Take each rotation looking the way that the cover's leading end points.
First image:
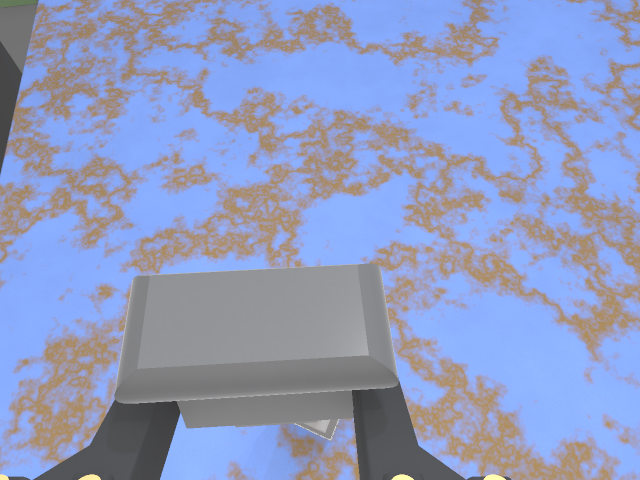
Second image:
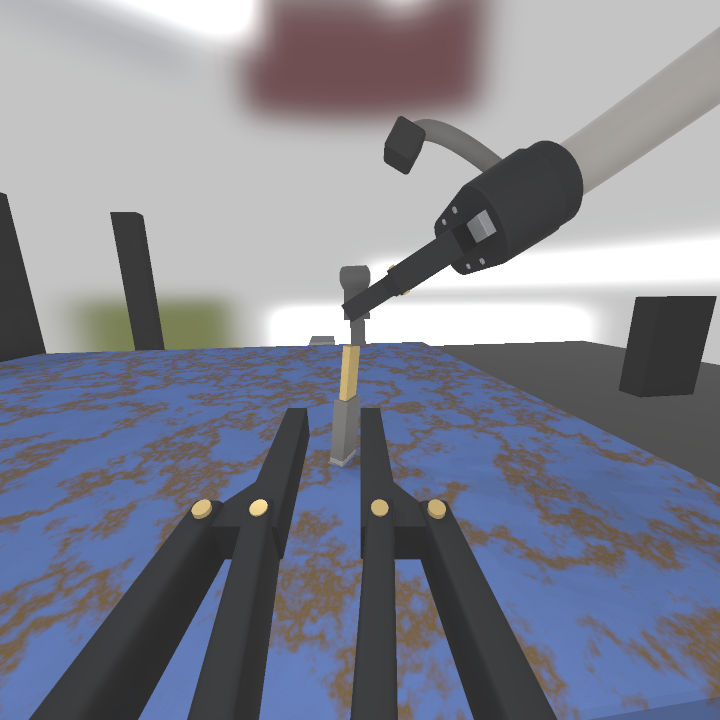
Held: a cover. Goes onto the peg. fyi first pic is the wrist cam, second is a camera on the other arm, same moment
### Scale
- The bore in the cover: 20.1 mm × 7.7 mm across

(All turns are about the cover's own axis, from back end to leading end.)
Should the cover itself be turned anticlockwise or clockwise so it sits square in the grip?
clockwise
